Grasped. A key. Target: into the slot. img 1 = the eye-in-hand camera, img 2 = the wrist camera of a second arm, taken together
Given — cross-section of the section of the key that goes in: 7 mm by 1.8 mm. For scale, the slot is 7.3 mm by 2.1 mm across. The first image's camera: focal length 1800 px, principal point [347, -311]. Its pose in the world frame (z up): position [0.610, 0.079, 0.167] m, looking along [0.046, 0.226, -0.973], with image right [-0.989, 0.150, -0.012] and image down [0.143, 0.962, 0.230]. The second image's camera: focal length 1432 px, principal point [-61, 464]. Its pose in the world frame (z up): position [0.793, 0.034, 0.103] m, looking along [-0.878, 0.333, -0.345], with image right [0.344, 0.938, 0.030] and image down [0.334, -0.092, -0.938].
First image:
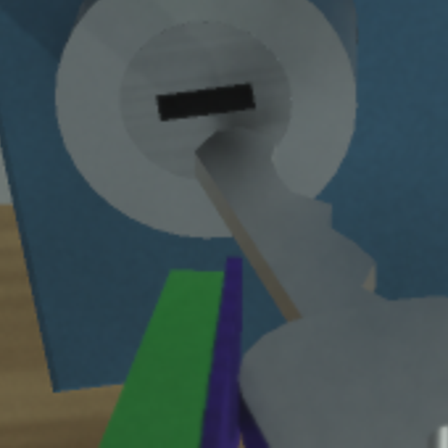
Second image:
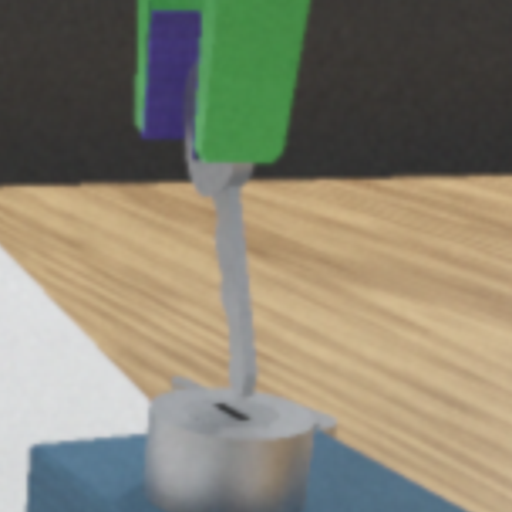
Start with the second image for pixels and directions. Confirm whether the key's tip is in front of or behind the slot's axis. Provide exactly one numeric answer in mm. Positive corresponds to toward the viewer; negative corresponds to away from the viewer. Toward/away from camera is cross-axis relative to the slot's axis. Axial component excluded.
-2.7
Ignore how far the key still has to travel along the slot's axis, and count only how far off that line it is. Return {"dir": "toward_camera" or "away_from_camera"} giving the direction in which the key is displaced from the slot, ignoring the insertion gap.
{"dir": "away_from_camera"}
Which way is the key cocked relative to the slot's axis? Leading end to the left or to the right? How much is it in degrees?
11° right
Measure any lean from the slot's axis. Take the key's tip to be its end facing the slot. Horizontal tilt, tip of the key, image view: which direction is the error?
Right
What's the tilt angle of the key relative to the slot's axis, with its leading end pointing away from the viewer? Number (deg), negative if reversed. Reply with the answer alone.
-18
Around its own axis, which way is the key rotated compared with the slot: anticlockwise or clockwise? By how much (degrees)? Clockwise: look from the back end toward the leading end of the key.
10° clockwise
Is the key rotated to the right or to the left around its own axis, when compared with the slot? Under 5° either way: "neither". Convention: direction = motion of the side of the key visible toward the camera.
left
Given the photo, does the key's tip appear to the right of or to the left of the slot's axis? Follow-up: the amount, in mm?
1.5 mm right
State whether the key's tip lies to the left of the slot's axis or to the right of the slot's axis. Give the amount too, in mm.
1.5 mm right
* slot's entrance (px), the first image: [205, 101]
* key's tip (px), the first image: [229, 140]
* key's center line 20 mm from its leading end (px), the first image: [316, 263]
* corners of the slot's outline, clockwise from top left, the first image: [155, 95], [251, 82], [256, 108], [160, 121]
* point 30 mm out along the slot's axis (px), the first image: [160, 333]
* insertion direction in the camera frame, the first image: [0.01, -0.23, 0.97]
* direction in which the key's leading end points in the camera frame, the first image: [-0.34, -0.16, 0.93]
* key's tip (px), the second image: [243, 397]
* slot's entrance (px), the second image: [231, 412]
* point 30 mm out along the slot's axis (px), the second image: [254, 192]
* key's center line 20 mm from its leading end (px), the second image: [230, 253]
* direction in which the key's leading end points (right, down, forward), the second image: [0.10, 1.00, 0.01]
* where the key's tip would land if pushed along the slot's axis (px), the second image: [242, 407]
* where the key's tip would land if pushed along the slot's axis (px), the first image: [230, 131]
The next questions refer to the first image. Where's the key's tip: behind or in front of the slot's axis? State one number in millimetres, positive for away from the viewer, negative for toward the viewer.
2.1
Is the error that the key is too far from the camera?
Yes
